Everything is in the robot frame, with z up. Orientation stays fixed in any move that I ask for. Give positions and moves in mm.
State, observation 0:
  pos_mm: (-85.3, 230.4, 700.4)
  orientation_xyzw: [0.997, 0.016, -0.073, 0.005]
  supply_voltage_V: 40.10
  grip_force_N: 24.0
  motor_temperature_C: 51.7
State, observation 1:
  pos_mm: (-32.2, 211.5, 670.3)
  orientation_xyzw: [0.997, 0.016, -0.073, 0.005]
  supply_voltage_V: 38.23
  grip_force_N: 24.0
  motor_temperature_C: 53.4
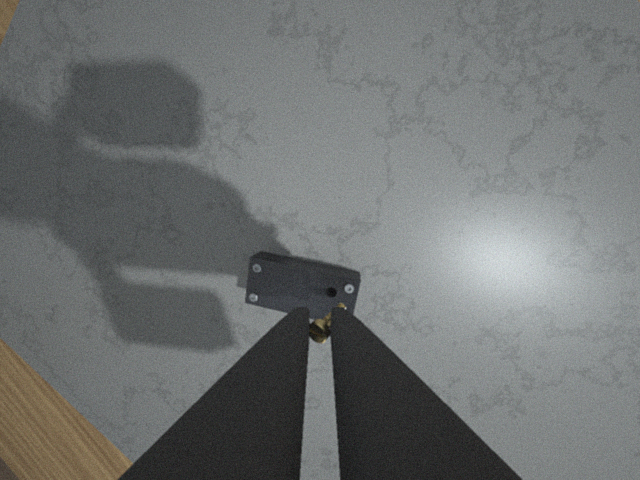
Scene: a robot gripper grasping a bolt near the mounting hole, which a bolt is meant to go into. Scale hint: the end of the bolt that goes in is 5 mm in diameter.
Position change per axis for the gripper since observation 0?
(53.1, -18.9, -30.1)

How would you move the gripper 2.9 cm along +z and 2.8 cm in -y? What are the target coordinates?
(-32.2, 183.5, 699.3)
